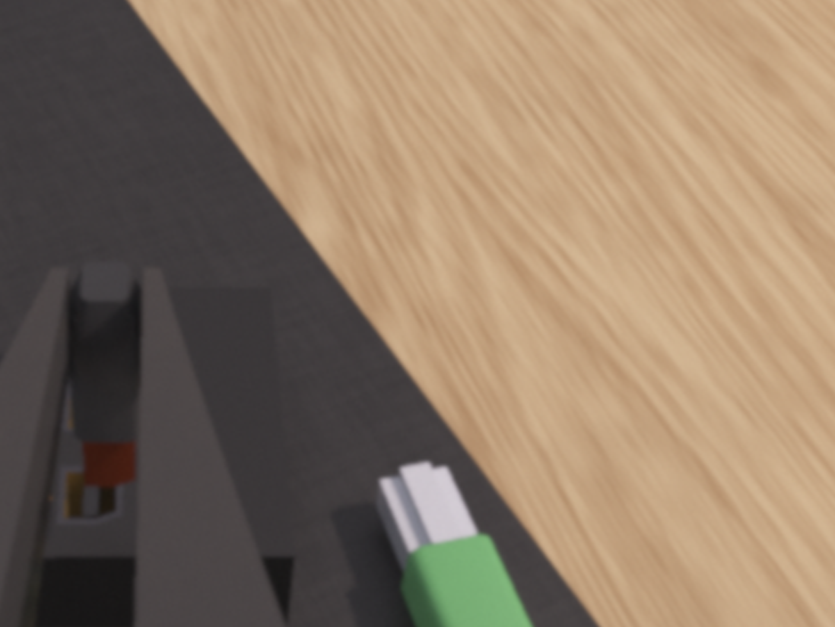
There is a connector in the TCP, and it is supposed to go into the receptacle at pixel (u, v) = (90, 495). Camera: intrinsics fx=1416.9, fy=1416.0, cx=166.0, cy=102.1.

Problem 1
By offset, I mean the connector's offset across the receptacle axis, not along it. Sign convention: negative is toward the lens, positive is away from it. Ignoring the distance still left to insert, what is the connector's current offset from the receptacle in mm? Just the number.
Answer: -5.6
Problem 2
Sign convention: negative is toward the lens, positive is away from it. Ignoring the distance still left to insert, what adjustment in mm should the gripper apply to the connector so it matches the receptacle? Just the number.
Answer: 5.6
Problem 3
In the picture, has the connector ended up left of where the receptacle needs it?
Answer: No
